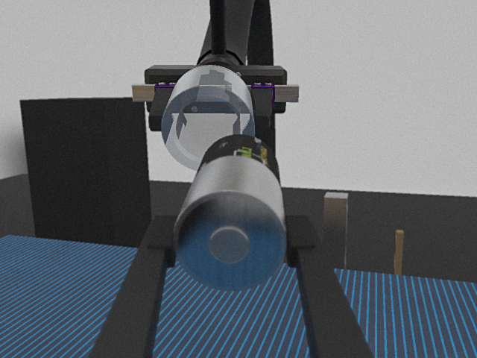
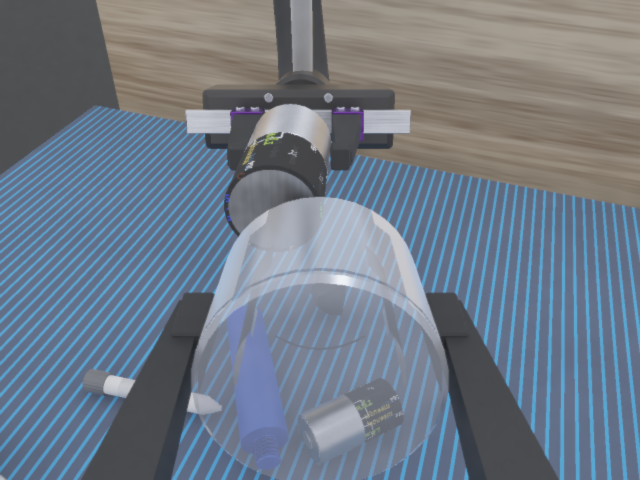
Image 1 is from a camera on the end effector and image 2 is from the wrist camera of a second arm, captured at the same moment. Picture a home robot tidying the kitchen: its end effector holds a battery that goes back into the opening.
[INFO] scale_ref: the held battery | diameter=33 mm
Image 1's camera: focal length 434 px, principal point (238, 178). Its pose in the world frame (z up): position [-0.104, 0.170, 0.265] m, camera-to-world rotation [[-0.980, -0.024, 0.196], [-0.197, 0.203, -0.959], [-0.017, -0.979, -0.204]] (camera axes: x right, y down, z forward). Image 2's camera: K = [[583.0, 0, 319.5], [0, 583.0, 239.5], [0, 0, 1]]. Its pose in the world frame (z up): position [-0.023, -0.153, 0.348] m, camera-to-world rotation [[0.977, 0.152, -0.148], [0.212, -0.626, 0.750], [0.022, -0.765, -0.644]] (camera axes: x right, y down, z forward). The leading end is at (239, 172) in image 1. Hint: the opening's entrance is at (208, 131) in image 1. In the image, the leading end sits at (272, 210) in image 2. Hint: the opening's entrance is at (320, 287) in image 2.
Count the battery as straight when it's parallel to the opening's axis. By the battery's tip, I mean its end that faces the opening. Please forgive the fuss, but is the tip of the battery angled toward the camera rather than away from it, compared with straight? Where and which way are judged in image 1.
No

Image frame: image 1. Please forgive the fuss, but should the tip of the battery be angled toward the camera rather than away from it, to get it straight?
Yes

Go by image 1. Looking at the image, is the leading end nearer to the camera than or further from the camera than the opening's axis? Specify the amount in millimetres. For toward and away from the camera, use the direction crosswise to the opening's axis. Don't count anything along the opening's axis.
nearer, 3 mm

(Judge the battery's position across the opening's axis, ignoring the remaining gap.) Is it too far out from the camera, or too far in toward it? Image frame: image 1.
Too far in toward the camera, 3 mm.

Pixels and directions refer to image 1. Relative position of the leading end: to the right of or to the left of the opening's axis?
right

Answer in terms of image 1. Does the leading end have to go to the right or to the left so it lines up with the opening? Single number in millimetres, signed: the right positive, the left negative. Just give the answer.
-15

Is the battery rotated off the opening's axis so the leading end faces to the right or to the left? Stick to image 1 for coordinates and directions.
right

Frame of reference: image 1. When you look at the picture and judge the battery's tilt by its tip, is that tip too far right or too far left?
The tip is too far right.

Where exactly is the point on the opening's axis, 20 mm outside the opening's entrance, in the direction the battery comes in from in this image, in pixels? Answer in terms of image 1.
(206, 147)

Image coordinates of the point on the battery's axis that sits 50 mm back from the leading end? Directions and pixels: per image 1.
(231, 226)

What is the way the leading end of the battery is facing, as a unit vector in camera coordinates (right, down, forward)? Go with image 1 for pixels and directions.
[0.05, -0.35, 0.93]

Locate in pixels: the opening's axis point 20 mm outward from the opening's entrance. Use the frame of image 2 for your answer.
(320, 254)

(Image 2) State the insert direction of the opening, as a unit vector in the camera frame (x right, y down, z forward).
[0.00, 0.40, -0.92]

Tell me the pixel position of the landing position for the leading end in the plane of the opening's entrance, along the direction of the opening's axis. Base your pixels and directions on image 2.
(258, 280)

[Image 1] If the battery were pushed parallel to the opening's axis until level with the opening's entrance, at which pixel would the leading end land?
(238, 127)

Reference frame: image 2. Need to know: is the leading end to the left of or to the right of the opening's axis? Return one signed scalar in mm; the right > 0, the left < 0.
-16

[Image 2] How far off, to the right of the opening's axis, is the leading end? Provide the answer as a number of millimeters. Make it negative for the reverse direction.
-16

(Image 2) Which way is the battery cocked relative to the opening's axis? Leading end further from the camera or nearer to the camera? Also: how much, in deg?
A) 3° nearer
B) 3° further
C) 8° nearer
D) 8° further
D

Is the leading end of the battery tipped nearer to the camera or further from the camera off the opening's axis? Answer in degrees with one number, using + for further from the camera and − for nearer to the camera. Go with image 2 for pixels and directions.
8
